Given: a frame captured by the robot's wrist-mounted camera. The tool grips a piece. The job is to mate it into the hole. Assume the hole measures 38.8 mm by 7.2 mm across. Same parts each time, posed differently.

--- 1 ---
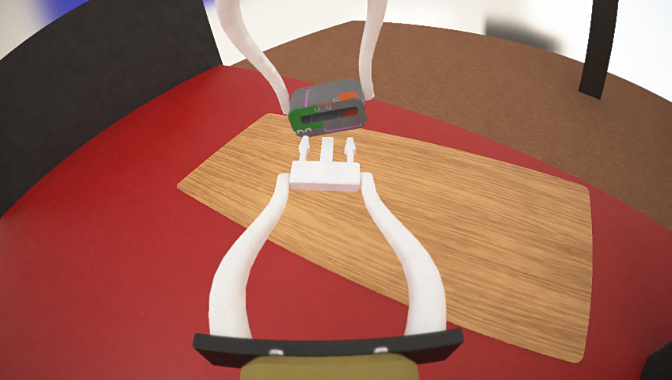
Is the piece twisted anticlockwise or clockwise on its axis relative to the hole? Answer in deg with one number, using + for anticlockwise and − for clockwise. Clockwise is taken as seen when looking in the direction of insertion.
-13
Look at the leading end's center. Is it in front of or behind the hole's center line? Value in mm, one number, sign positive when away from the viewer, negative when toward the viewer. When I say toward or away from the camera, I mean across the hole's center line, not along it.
15
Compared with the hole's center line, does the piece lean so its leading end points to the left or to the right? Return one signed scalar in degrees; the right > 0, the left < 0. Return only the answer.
3
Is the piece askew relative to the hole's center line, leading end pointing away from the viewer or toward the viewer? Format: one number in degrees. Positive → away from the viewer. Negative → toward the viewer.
-1
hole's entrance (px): [328, 115]
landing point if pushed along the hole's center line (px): [327, 132]
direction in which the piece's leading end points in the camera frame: [0.03, -0.78, 0.62]
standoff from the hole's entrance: 7 mm

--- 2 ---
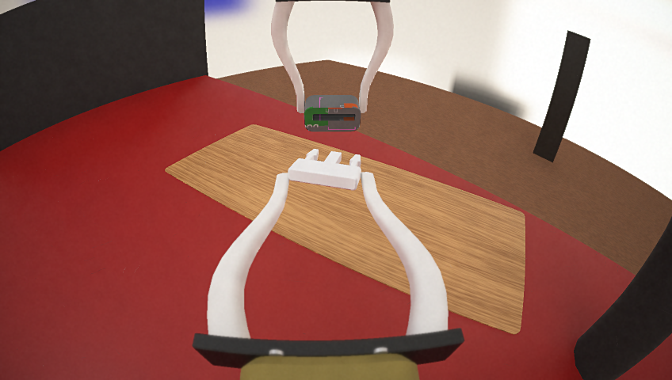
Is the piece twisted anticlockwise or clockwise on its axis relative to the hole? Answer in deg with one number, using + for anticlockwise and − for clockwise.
-1
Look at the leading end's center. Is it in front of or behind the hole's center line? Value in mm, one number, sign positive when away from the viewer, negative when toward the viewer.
-7
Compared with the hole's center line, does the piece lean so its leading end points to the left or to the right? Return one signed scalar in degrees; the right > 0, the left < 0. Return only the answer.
13
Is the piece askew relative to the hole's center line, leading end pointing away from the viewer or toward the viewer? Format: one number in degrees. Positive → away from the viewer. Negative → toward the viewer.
18
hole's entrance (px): [334, 117]
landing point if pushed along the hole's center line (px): [333, 110]
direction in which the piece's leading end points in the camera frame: [0.21, -0.44, 0.87]
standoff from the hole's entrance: 68 mm

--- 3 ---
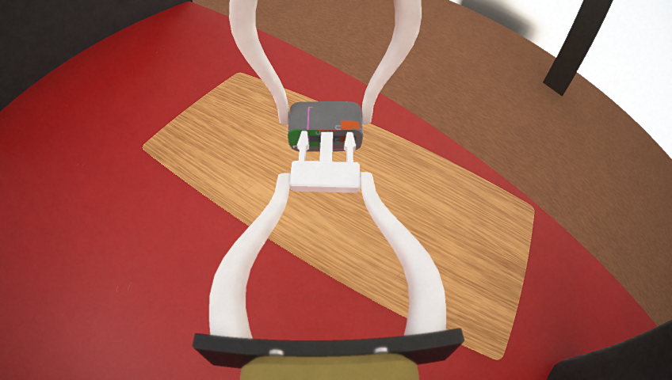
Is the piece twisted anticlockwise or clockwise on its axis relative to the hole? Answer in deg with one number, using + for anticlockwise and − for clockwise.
0
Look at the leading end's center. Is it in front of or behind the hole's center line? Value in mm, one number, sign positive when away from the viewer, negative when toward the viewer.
-7
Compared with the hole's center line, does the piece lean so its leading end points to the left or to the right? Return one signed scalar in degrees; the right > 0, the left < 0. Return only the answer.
2
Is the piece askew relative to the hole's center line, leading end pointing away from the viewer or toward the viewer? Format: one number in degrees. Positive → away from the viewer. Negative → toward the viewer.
1
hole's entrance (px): [327, 138]
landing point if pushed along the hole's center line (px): [327, 133]
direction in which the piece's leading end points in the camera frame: [0.02, -0.88, 0.47]
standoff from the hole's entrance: 1 mm

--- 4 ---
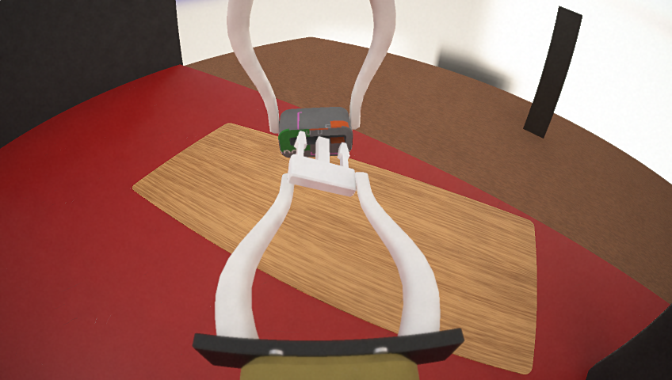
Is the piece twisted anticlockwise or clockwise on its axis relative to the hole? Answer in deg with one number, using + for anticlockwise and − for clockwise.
-21
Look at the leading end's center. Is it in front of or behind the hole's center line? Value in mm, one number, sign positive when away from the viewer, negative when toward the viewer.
-2
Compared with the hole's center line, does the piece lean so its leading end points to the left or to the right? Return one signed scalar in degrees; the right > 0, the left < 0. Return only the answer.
3
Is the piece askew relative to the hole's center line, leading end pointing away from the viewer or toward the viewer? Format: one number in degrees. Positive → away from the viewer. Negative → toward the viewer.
-2
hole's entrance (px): [318, 140]
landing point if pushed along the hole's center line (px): [322, 138]
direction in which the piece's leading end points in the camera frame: [-0.03, -0.77, 0.63]
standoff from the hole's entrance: 2 mm

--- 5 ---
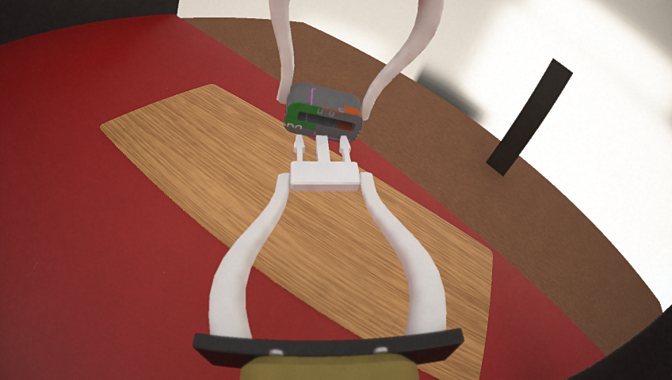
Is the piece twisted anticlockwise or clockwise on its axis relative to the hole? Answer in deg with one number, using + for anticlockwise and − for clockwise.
9
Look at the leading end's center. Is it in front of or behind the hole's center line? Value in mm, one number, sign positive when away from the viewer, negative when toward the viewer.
11
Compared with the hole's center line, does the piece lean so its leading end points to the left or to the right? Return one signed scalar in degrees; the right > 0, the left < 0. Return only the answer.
-4
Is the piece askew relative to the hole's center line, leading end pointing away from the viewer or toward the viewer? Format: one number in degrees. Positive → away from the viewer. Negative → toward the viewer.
-4
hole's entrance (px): [326, 121]
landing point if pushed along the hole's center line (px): [321, 134]
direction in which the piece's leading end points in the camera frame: [-0.10, -0.81, 0.57]
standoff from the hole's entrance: 3 mm

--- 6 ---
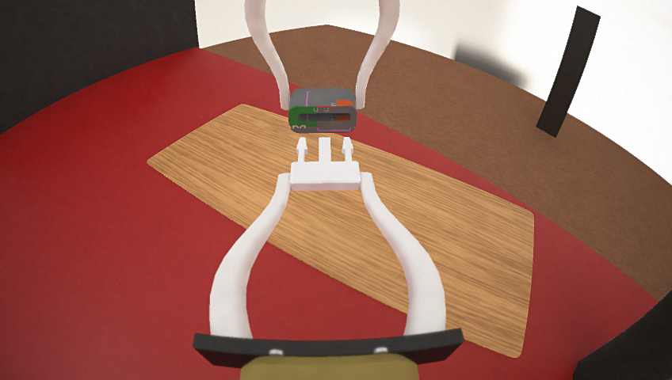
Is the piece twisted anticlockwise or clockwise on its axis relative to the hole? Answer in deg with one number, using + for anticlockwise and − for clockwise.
0
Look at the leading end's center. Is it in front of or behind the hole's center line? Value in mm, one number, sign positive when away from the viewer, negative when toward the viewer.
0
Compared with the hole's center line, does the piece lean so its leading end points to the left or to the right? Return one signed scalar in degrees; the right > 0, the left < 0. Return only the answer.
0
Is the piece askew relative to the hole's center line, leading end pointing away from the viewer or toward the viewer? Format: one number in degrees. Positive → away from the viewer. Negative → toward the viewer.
0
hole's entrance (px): [324, 117]
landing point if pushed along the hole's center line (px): [324, 117]
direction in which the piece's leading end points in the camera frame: [-0.03, -0.77, 0.63]
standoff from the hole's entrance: 26 mm

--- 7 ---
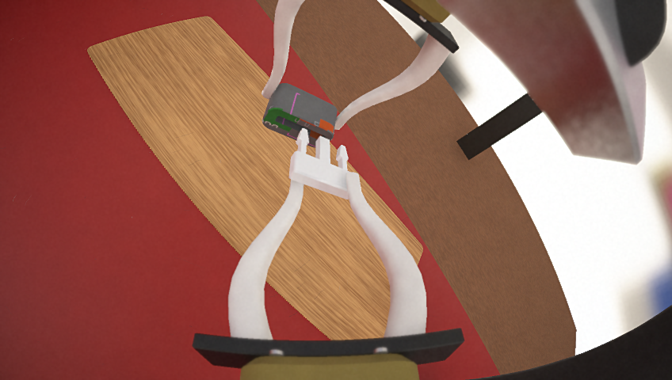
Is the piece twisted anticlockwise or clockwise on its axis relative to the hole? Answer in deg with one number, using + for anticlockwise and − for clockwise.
0
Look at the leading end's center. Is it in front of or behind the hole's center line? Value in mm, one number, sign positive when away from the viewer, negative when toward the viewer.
-5
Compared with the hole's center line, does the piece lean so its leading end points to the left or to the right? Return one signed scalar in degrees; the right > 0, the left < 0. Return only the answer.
-6
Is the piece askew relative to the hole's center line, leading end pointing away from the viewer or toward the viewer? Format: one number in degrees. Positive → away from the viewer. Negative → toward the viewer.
14
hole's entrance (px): [300, 128]
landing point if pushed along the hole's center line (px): [324, 128]
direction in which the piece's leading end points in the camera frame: [-0.03, -0.77, 0.63]
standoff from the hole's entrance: 10 mm

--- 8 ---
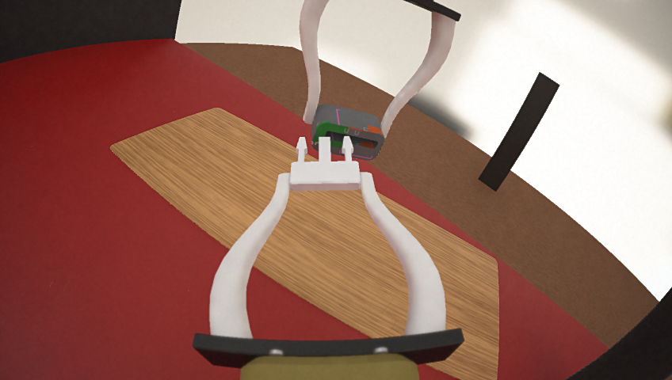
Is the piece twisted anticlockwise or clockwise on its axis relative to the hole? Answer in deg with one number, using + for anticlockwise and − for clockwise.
16
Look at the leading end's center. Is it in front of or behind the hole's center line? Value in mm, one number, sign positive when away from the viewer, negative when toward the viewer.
-8
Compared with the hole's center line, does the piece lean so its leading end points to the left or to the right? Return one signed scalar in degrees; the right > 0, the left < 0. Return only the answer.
3
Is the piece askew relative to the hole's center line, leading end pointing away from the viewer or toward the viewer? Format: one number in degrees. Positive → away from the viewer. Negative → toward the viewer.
-6
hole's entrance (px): [351, 140]
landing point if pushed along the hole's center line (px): [324, 134]
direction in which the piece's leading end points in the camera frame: [-0.04, -0.79, 0.62]
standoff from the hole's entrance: 6 mm
